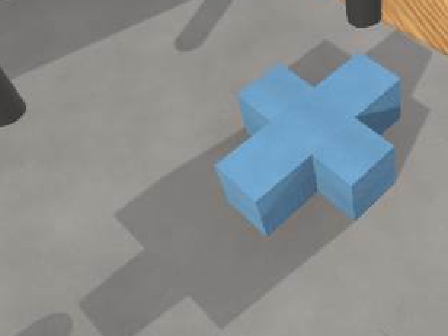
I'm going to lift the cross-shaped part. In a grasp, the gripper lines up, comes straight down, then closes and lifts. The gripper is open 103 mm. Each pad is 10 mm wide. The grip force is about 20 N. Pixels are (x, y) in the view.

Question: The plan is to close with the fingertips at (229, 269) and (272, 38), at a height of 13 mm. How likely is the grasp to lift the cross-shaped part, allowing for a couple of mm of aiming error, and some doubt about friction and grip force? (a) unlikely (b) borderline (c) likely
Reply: a
